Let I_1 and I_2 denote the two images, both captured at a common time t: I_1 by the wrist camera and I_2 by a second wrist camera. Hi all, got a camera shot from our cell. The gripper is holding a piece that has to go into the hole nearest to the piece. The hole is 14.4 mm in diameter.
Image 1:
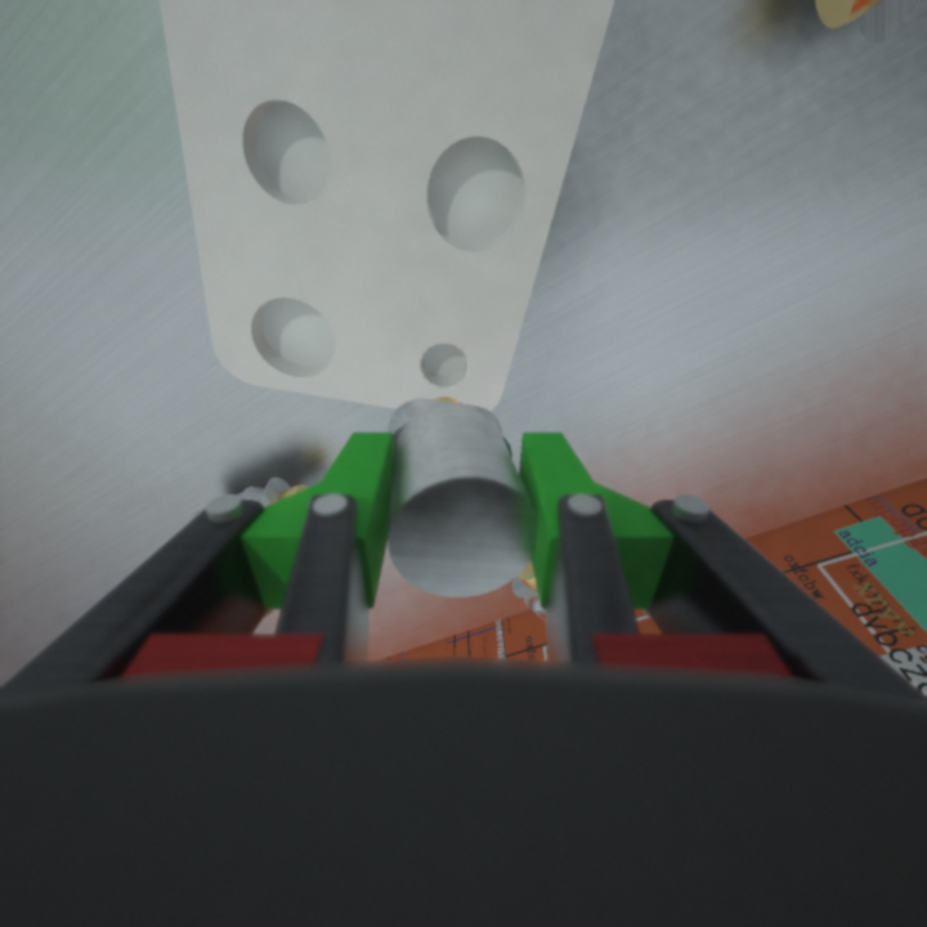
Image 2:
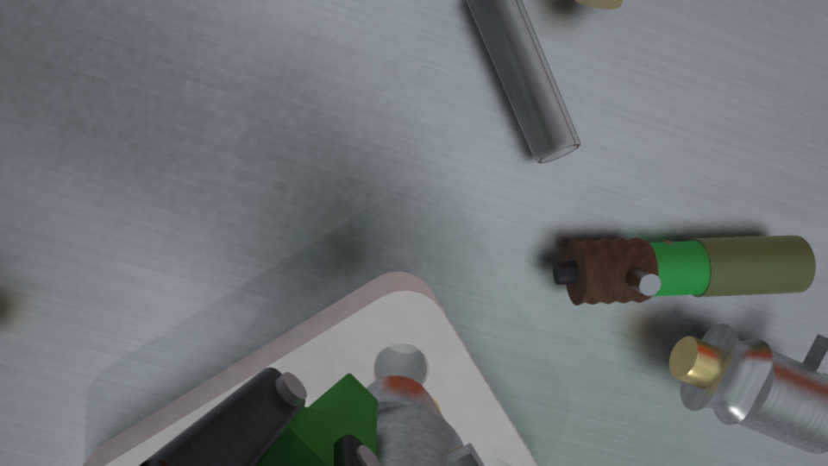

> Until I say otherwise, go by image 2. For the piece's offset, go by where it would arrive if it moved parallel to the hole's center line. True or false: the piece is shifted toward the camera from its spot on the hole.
True
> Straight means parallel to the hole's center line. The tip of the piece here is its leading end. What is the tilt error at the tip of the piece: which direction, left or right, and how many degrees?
Right, 10°
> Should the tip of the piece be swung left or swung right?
It should be swung left.
